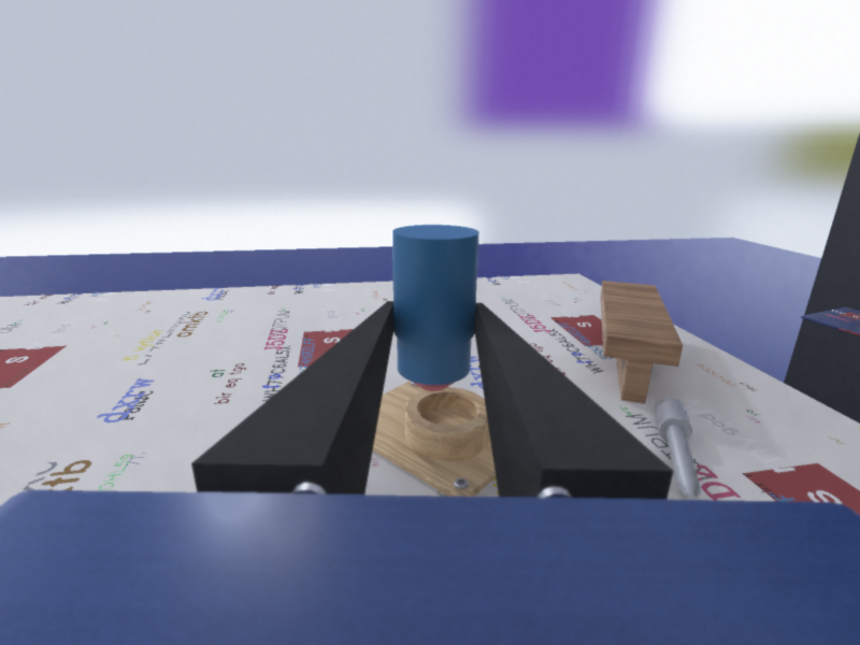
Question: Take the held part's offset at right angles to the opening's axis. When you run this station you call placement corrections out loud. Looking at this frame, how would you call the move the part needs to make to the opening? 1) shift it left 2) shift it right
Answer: 2
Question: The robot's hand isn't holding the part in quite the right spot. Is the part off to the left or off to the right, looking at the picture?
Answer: It's off to the left.
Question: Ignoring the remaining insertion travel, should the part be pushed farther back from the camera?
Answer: No.
